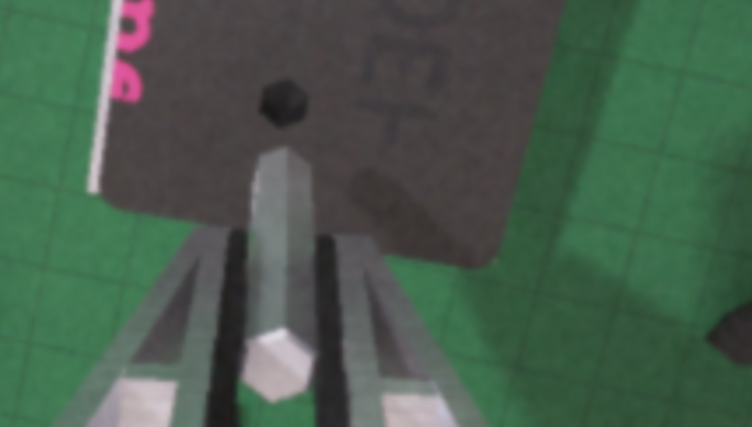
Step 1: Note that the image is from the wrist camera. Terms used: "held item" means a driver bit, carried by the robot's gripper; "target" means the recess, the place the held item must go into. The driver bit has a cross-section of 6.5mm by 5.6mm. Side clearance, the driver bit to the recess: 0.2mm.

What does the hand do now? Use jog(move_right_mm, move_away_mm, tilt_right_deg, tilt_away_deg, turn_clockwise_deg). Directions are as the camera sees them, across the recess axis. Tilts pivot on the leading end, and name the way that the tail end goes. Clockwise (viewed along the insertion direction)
jog(0.0, -0.1, 0, 0, 0)
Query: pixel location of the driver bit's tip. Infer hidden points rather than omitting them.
(282,173)
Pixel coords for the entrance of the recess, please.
(284,103)
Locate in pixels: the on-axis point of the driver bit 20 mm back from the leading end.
(280,249)
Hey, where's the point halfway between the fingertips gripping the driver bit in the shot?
(280,263)
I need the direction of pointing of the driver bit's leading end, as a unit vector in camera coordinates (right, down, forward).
[0.04, -0.35, 0.94]
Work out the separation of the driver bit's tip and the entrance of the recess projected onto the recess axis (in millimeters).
24.7
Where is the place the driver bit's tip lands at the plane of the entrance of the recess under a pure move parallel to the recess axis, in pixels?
(284,104)
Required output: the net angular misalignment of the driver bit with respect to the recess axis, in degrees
0
